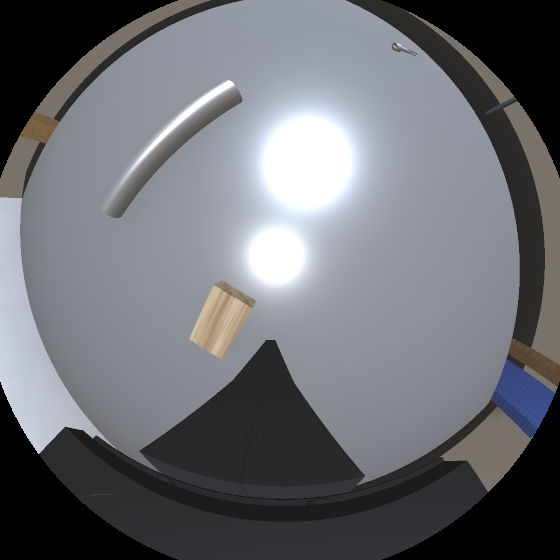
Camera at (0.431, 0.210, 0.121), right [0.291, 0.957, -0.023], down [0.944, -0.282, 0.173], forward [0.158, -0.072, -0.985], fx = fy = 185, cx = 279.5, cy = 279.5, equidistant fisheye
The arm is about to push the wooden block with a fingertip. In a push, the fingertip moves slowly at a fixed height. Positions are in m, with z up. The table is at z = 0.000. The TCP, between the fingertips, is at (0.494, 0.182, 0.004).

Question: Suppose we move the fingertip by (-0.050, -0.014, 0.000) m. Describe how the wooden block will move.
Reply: It slides, and turns counterclockwise by about 45° (seen from above).

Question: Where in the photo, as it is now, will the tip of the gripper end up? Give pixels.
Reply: (228, 287)

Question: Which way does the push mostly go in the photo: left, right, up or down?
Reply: up

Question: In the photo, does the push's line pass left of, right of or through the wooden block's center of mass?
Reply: Right of it

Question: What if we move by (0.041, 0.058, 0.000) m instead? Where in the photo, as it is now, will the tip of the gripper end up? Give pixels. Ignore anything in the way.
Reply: (355, 366)

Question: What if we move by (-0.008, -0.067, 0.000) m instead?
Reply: (191, 352)

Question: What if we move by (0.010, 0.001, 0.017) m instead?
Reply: (275, 370)
